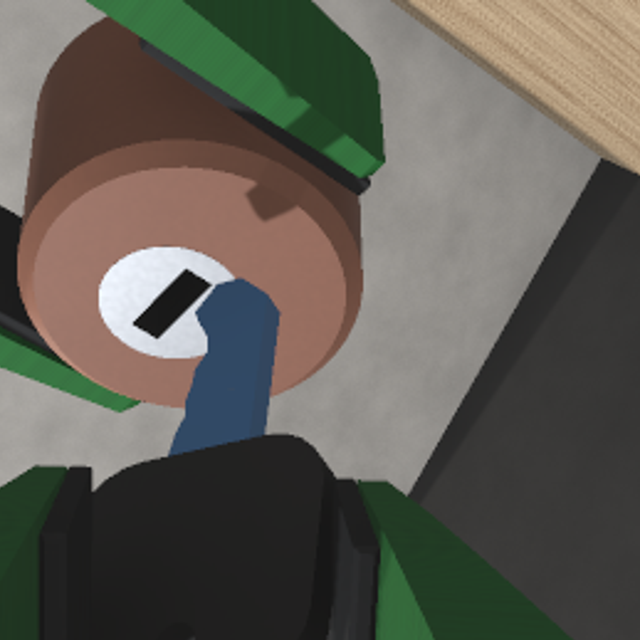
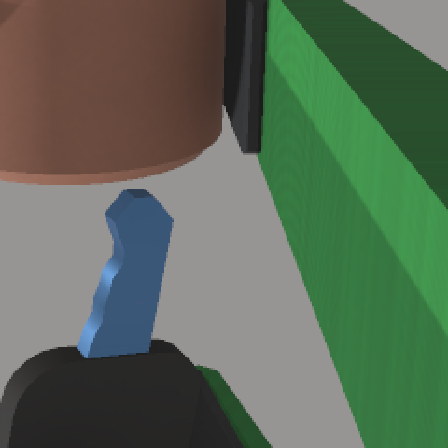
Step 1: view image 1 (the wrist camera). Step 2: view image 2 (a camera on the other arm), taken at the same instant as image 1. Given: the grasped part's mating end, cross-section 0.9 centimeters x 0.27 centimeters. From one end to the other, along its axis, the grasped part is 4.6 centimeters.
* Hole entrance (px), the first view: (171, 304)
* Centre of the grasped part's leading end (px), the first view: (235, 290)
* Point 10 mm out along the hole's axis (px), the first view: (167, 372)
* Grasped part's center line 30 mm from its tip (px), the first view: (200, 545)
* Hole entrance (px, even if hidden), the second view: (50, 141)
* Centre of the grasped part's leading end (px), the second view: (139, 193)
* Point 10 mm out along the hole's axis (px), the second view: (50, 223)
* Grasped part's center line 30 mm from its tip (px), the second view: (99, 418)
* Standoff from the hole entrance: 6.6 mm
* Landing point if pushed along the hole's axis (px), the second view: (140, 139)
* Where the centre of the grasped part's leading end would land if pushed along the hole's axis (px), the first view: (236, 245)
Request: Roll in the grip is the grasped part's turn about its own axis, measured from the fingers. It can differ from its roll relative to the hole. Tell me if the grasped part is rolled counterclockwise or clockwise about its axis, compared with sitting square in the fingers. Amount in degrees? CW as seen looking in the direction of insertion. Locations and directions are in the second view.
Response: Counterclockwise, 29°
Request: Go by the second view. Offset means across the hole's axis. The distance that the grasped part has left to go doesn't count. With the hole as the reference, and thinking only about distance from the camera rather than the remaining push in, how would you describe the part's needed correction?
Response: Closer to the camera
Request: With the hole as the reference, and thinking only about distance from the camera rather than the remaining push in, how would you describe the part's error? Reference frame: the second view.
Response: Further from the camera than the target
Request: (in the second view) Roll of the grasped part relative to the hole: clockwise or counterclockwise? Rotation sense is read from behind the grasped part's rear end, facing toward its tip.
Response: Clockwise
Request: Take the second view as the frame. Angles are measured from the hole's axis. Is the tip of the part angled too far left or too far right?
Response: Too far right
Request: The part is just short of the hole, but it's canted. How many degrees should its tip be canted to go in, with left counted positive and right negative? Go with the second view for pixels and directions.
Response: +9°
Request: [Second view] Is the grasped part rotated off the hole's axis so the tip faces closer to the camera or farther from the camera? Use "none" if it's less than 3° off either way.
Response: none
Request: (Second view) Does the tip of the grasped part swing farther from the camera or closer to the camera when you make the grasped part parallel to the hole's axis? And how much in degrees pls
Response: 0°
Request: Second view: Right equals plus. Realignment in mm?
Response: -10.3 mm
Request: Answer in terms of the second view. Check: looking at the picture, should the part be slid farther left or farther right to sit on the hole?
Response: Farther left
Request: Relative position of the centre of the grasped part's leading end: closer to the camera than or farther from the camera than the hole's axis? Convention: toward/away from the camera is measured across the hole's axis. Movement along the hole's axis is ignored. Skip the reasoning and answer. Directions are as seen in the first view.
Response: Closer
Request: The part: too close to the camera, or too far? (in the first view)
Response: Too close
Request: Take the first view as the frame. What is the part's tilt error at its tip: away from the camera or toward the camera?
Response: The tip is off by 7° toward the camera.
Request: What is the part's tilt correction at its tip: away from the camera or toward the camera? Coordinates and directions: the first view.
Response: The tip needs 7° away from the camera.
